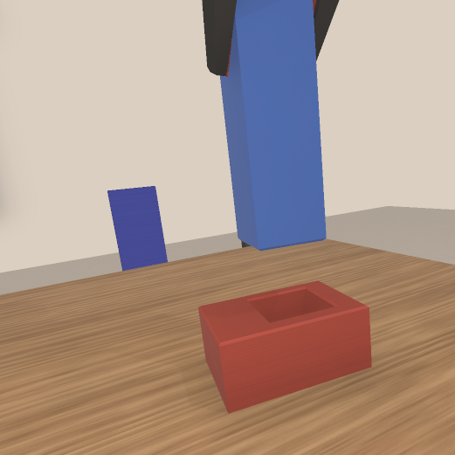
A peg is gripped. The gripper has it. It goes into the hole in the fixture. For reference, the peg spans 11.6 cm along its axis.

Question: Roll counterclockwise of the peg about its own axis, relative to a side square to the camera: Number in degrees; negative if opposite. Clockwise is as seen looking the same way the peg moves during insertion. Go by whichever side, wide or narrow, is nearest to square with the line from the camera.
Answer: 21

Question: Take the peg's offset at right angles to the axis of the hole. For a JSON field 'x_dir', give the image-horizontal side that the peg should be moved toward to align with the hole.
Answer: right

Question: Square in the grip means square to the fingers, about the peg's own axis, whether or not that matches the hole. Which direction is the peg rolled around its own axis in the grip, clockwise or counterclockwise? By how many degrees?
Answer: 15° clockwise

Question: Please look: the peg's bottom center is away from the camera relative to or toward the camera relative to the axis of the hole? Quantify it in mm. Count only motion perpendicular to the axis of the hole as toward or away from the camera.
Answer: 0.9 mm toward
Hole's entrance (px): x=290, y=302
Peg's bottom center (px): x=280, y=240
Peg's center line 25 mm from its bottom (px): x=275, y=188
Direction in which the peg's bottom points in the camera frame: [0.09, 0.97, 0.22]
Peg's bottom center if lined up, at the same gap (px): x=284, y=239
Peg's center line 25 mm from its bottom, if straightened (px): x=275, y=188
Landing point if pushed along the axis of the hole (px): x=285, y=303
